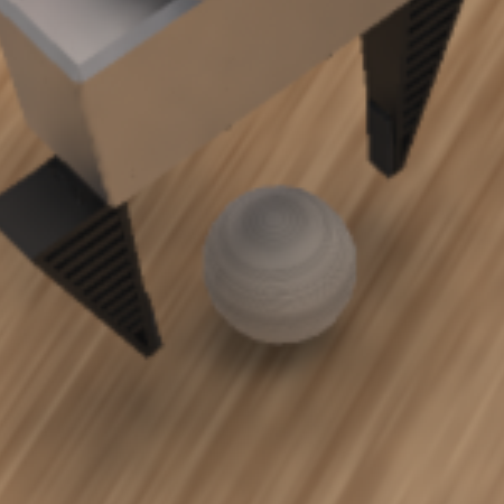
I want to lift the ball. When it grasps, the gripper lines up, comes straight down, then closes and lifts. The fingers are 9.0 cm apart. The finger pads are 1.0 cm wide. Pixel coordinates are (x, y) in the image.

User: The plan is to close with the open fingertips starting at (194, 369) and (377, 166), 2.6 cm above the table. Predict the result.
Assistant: It's held firmly, and lifts cleanly.
